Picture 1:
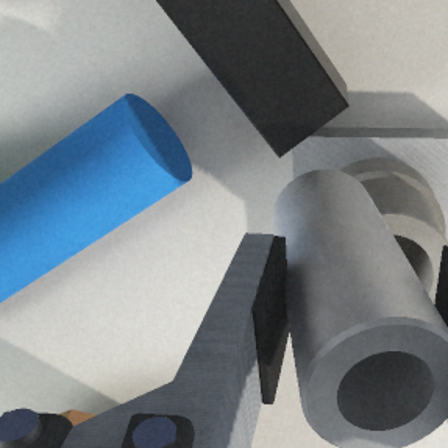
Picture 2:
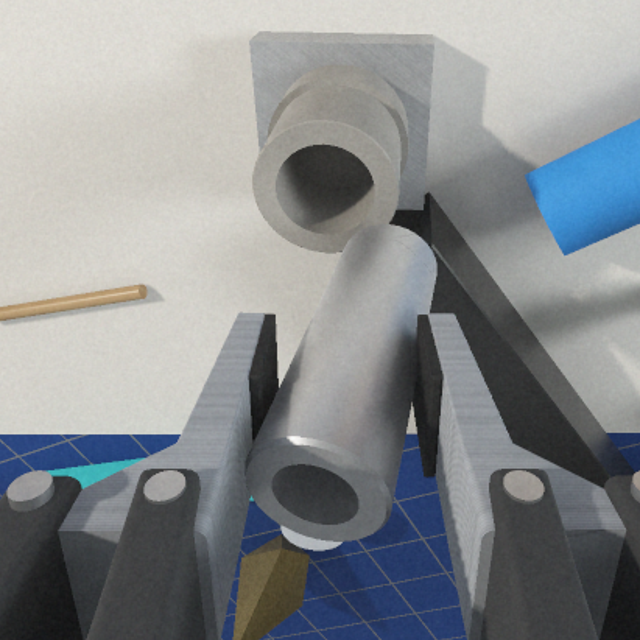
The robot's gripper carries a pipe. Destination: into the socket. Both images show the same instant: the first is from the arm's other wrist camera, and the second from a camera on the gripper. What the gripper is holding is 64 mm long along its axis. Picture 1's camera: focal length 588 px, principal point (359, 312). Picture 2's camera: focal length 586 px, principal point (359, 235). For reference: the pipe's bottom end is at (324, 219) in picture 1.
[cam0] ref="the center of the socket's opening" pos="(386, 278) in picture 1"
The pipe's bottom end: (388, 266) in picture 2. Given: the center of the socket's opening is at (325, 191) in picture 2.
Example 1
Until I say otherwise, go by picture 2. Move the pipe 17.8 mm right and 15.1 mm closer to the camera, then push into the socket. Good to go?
Not yet. That move goes the wrong way. Swing the pipe's rear end 8 deg right, pivoting on its tip. Move the pipe 17.8 mm left and 15.1 mm closer to the camera. Then guide it straight in.
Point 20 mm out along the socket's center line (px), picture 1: (394, 318)
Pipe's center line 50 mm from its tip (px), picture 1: (366, 337)
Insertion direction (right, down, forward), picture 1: [-0.04, -0.50, 0.86]
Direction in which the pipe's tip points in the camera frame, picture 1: [-0.18, -0.50, 0.84]
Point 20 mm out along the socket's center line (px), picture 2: (312, 234)
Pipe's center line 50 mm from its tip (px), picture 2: (337, 424)
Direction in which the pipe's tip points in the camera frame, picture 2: [0.22, -0.49, 0.84]
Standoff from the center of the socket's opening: 4.7 mm
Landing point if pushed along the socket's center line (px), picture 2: (389, 256)
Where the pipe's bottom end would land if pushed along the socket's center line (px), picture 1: (324, 212)
